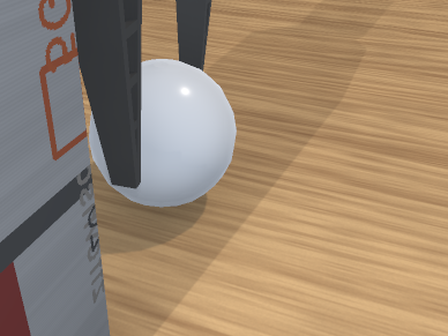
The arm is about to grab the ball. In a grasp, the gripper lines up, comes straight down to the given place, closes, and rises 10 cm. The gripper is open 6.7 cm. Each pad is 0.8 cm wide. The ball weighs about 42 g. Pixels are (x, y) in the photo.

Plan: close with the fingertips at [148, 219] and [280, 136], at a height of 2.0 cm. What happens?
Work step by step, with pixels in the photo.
Way in: clear.
The fingers overlap it by 1.8 cm from their tips.
They only catch its edge, so the first finger pushes it aside.
Answer: A finger catches its edge, and pushes it aside.
